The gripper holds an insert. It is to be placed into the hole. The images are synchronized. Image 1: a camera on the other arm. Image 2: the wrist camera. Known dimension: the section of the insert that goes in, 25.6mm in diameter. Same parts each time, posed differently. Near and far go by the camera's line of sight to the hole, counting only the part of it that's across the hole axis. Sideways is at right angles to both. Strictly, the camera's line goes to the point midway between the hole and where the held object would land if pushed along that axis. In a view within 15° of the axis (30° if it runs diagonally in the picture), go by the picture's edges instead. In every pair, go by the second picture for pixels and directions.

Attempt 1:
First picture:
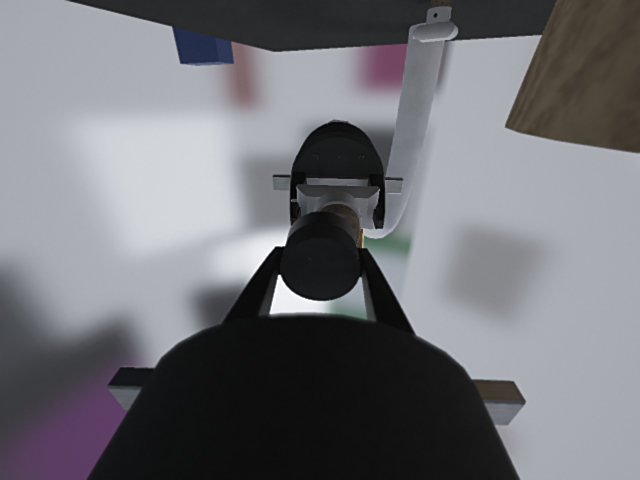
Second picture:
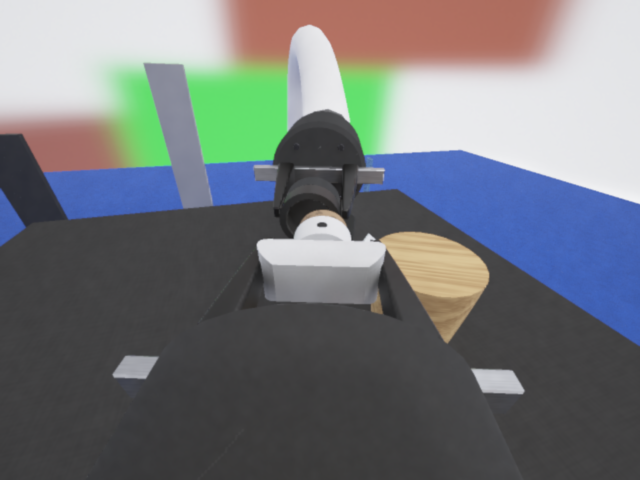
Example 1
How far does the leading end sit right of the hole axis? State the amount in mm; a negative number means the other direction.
7.9
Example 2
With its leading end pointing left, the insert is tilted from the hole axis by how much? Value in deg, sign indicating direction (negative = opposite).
1

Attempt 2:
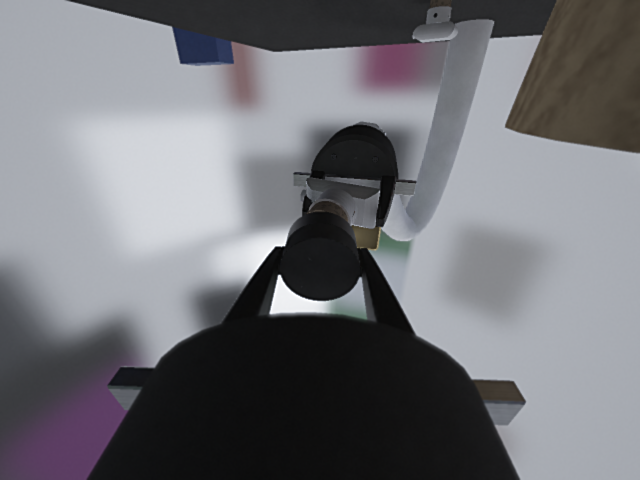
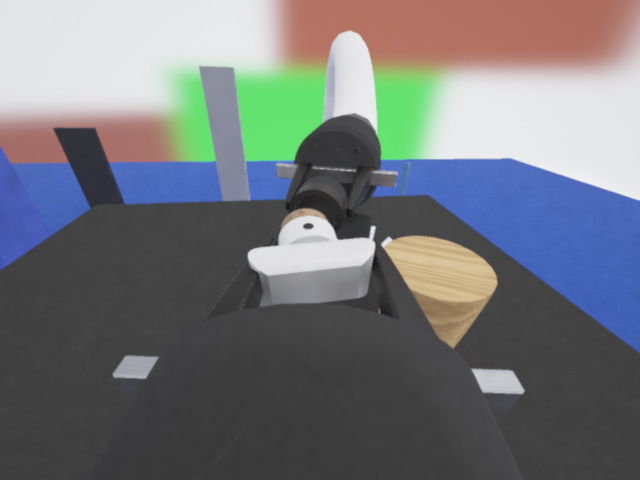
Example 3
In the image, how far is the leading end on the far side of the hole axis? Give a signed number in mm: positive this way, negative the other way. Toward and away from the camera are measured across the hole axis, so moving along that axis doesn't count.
-5.1
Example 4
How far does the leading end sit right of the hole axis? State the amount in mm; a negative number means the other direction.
-2.3
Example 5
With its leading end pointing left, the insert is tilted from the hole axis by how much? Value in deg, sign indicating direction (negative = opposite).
21

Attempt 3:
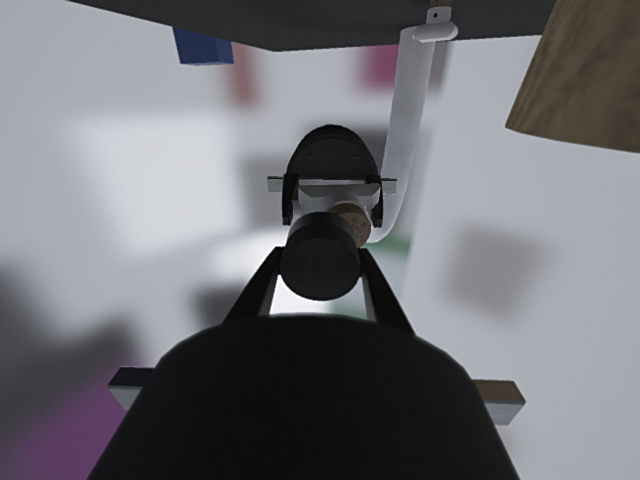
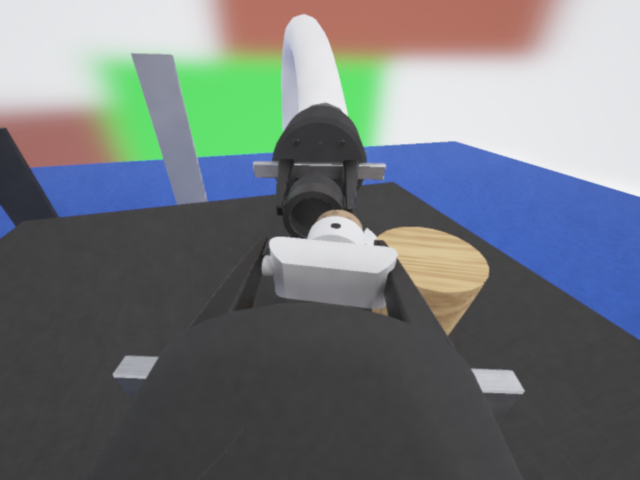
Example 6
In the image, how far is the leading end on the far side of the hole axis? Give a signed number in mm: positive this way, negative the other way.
0.5
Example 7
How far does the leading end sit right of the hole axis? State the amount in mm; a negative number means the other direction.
13.9
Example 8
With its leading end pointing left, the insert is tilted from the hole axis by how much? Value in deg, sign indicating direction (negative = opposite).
-7

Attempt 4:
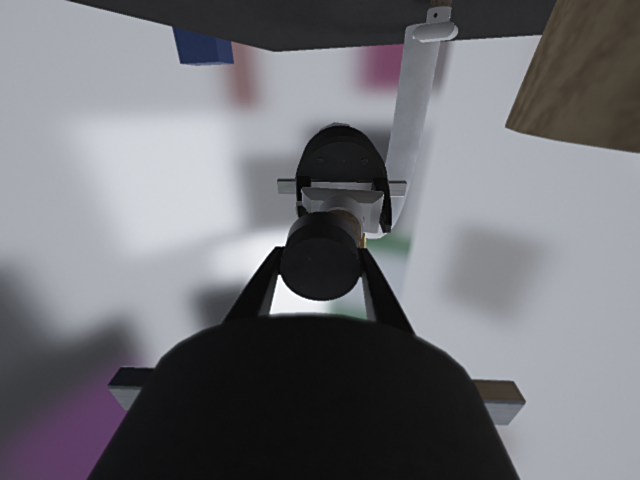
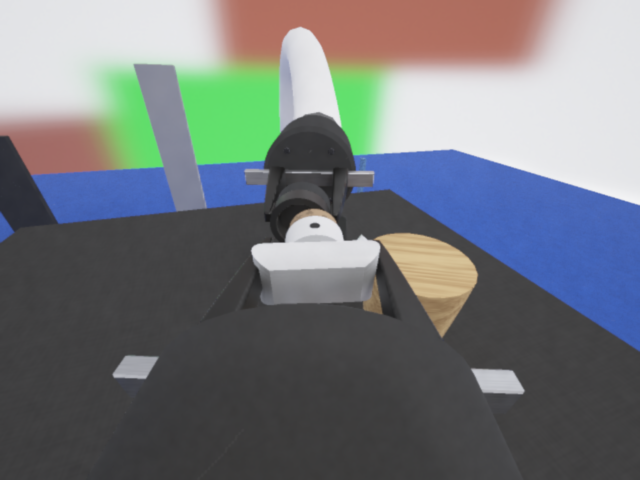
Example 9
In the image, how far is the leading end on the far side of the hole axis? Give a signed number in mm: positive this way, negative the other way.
-4.9
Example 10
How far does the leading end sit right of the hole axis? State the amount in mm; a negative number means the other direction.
7.7
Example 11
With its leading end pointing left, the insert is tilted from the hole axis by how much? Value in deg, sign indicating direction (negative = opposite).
6
